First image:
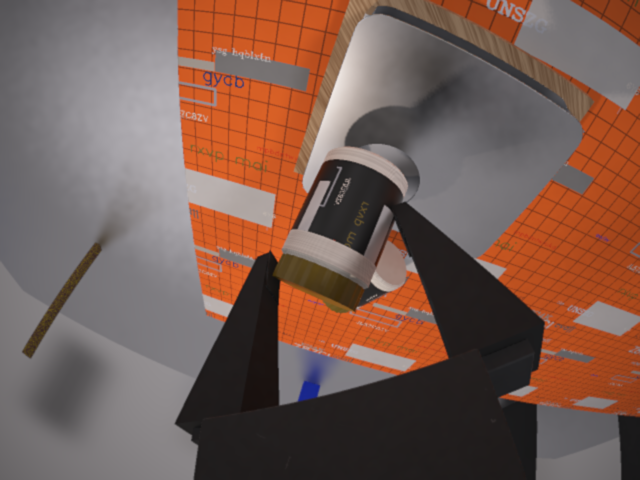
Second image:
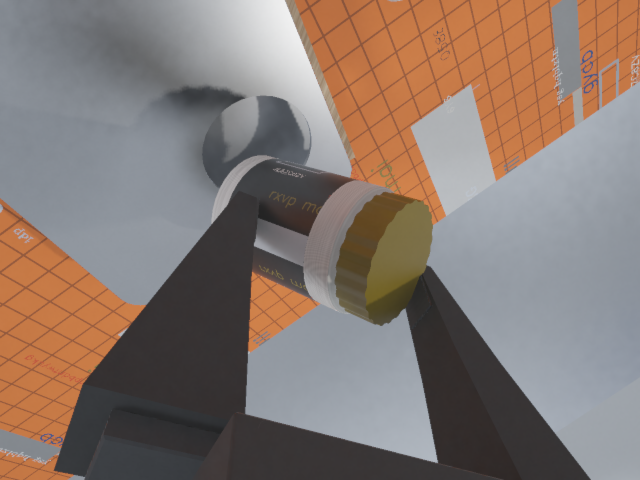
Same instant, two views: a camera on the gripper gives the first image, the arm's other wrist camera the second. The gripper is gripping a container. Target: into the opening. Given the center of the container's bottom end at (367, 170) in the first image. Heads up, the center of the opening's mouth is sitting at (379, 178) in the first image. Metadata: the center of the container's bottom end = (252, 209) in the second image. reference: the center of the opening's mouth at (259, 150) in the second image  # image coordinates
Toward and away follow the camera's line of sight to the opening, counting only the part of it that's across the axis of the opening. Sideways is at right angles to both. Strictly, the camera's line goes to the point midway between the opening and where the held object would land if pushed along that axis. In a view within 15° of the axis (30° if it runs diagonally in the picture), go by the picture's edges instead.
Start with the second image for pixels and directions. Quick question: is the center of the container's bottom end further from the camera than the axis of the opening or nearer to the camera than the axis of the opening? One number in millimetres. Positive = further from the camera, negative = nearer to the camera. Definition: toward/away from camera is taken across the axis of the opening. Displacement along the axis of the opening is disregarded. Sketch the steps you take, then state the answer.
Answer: The second image: leading end at (252, 209), opening at (259, 150)
The first image: leading end at (367, 170), opening at (379, 178)
Let g be the gap along the axis, d the offset away from the second image's camera, and s the offset to the right in the second image
s ≈ -15.6 mm
In the second image it looks 19.3 mm out along the axis: 0.53 g + 0.84 d + 0.06 s = 19.3
In the first image it looks -3.2 mm out along the axis: 0.6 g - 0.21 d + 0.78 s = -3.2
Solving: g = 19.1 mm, d = 12.0 mm
Answer: 12.0
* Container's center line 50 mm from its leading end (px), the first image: (332, 252)
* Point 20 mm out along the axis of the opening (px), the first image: (375, 198)
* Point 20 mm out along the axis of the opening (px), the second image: (273, 173)
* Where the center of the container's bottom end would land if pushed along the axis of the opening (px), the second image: (240, 187)
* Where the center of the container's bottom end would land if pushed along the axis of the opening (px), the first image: (372, 152)
